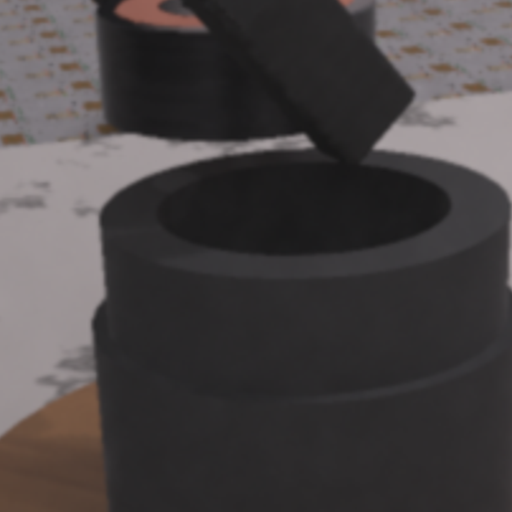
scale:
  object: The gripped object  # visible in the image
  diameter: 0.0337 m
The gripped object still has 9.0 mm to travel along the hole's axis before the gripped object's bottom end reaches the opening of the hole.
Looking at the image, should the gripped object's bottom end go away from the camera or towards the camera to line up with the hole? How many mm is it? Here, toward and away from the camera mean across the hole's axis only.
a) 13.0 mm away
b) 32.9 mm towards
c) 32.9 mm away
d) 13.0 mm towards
d
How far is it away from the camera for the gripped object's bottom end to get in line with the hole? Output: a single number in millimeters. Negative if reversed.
-13.0
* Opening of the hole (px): [302, 205]
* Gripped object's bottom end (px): [238, 104]
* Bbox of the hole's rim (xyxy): [157, 162, 451, 255]
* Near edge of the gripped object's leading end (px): [237, 141]
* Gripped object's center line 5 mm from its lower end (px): [236, 63]
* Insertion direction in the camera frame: [0.06, 0.89, 0.44]
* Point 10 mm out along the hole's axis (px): [300, 121]
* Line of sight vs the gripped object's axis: 76 degrees
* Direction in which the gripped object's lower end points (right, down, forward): [0.06, 0.89, 0.44]
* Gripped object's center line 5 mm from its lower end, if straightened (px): [236, 63]
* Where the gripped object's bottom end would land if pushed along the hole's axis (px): [241, 175]
